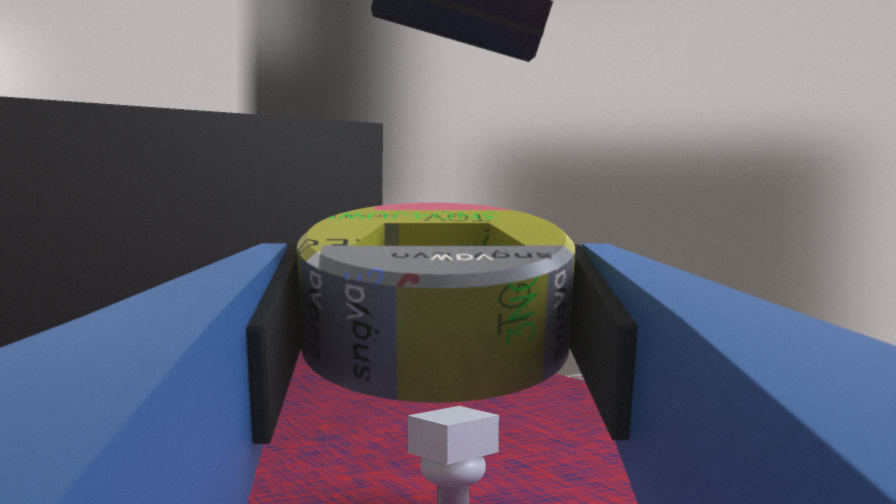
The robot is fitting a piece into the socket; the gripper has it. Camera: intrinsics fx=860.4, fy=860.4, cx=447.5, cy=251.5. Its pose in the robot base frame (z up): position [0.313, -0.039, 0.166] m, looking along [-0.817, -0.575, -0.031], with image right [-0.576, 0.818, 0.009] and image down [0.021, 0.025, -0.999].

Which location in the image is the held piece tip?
[442, 34]
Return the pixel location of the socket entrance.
[438, 234]
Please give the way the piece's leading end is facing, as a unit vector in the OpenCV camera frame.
[-0.29, 0.92, 0.28]
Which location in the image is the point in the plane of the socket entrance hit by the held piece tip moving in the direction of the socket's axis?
[440, 230]
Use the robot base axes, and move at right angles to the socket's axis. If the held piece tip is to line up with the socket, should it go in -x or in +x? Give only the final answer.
+x
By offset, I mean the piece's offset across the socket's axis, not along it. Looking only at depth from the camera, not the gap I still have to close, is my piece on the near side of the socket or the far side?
It's on the far side.
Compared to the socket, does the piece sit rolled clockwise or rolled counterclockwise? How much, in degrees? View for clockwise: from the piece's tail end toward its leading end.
counterclockwise, 13°
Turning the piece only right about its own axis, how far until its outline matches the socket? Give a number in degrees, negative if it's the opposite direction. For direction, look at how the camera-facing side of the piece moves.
-13
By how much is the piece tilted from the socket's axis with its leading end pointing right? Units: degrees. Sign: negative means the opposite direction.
-16
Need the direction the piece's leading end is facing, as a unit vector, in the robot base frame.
[-0.04, -0.37, -0.93]
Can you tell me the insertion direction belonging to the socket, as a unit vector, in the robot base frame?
[-0.21, -0.15, -0.96]
